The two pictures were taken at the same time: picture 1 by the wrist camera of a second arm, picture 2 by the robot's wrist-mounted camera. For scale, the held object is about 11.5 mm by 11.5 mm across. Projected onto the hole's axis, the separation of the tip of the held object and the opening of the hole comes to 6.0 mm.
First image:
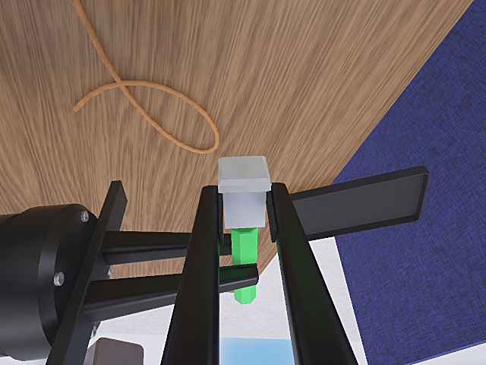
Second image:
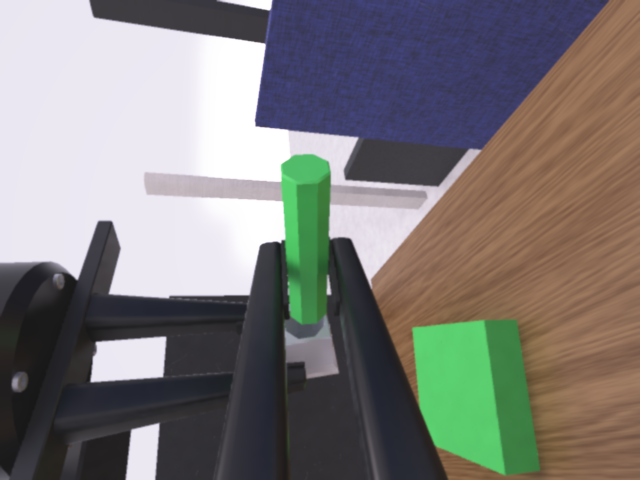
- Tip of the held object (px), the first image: [243, 223]
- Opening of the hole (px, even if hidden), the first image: [243, 215]
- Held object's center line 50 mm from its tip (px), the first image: [244, 288]
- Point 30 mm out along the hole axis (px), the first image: [244, 263]
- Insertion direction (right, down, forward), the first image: [-0.01, -0.82, -0.57]
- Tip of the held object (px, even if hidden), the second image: [308, 309]
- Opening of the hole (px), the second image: [304, 320]
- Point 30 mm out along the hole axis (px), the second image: [296, 261]
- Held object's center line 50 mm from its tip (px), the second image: [305, 187]
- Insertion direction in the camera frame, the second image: [0.05, 0.70, 0.71]
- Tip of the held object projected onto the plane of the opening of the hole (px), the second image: [309, 319]
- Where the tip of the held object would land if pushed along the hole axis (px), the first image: [243, 212]
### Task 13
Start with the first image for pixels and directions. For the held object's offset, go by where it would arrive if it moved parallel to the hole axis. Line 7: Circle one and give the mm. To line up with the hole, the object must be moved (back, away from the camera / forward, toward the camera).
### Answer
Forward, toward the camera, 1.7 mm
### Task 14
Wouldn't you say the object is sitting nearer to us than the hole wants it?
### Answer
No
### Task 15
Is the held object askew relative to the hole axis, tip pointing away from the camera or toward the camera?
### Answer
Toward
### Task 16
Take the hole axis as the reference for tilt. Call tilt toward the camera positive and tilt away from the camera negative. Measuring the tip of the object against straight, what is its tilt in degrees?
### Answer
+3.4°
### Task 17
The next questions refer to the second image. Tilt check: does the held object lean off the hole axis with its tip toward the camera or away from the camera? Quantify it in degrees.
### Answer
0.0°
